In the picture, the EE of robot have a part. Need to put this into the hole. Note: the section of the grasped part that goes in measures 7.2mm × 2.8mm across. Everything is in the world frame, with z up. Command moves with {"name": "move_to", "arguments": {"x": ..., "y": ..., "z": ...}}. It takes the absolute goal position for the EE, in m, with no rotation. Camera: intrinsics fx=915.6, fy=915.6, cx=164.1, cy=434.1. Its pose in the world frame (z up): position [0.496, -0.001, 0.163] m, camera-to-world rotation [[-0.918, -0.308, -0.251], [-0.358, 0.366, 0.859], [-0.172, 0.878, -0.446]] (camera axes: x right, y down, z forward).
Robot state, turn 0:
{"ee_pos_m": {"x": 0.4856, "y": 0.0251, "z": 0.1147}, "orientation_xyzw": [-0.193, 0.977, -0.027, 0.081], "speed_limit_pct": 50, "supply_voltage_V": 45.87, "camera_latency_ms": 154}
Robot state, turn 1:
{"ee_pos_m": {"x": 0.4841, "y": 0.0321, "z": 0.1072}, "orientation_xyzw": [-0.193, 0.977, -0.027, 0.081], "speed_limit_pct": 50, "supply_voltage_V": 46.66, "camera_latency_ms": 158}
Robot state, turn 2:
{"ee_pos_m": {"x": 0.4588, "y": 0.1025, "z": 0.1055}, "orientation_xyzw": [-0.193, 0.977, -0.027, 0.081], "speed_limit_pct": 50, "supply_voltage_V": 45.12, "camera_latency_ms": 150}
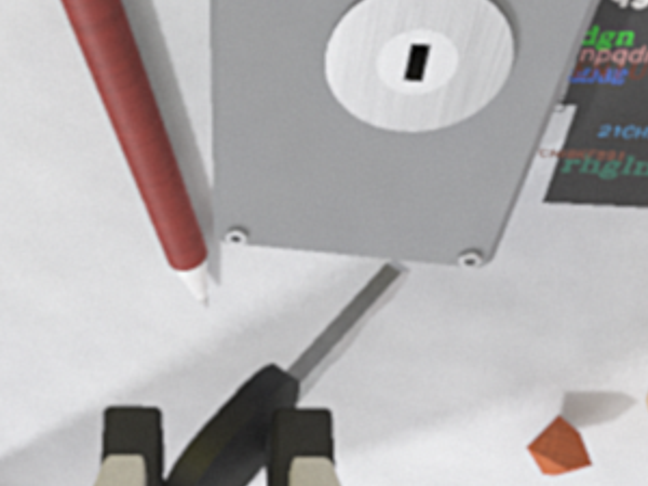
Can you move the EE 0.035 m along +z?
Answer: {"name": "move_to", "arguments": {"x": 0.4588, "y": 0.1025, "z": 0.1405}}
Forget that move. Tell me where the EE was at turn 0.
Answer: {"x": 0.4856, "y": 0.0251, "z": 0.1147}
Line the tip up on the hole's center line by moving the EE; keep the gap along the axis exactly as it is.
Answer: {"name": "move_to", "arguments": {"x": 0.4590, "y": 0.1018, "z": 0.1055}}
